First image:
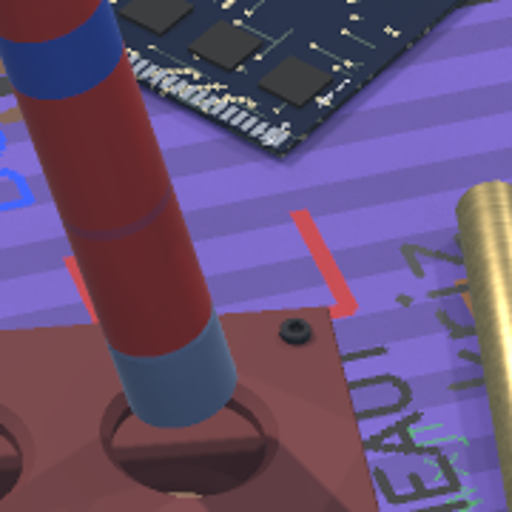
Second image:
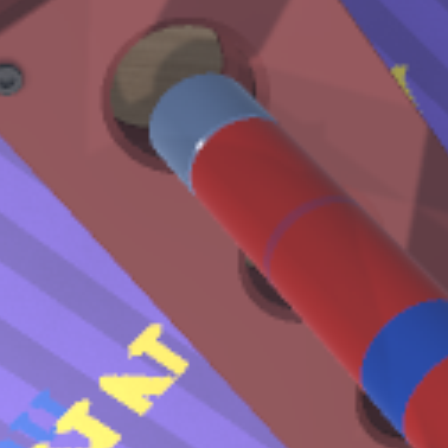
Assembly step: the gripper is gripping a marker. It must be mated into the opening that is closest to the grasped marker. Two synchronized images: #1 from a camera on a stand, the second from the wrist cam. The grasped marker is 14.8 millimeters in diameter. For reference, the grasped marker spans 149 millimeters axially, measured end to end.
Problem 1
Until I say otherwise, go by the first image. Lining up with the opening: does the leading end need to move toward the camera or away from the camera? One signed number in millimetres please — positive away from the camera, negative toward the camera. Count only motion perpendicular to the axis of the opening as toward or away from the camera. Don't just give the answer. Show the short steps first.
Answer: The first image: leading end at [184, 391], opening at [189, 433]
The second image: leading end at [198, 117], opening at [187, 96]
Let g be the gap along the axis, d the offset away from the first image's camera, and s the offset to the right in the first image
s ≈ -1.1 mm
In the first image it looks 5.4 mm out along the axis: 0.72 g + 0.7 d = 5.4
In the second image it looks 1.0 mm across the axis (down is positive): 0.95 d - 0.3 s = 1.0
Solving: g = 6.8 mm, d = 0.7 mm
Answer: -0.7
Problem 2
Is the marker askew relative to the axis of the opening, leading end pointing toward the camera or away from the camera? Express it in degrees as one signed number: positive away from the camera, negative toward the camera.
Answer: 4
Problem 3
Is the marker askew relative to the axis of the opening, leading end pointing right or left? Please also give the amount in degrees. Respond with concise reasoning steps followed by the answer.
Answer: Leading end at [184, 391]
50 mm back along its center line: [88, 124]
If it were straight, that would be at [203, 100]
The difference has a component of 112.9 px left
At about 8.07 px/mm, that's 112.9 / 8.07 = 14.0 mm
Its back end leans asin(14.0 / 50) = 16° that way, so its leading end points right
Answer: right, 16 degrees
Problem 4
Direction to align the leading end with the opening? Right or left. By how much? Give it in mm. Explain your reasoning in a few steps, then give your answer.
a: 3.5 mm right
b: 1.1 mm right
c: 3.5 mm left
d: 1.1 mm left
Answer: Leading end at [184, 391], opening at [189, 433]
Gap along the axis ≈ 6.9 mm
Pushed straight in, it lands at [181, 428]
Its miss has a component of 8.2 px left
Scale that way ≈ 7.56 px/mm
Offset = 8.2 / 7.56 = 1.1 mm
Answer: b
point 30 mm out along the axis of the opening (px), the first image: [201, 265]
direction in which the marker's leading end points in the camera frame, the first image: [0.28, 0.62, 0.73]
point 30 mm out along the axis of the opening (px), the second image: [243, 151]
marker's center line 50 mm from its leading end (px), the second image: [369, 300]
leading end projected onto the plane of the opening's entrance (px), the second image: [186, 105]
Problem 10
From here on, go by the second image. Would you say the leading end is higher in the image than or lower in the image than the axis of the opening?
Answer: lower
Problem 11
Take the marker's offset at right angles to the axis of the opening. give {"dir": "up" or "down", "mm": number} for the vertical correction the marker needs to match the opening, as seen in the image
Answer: {"dir": "up", "mm": 1.3}
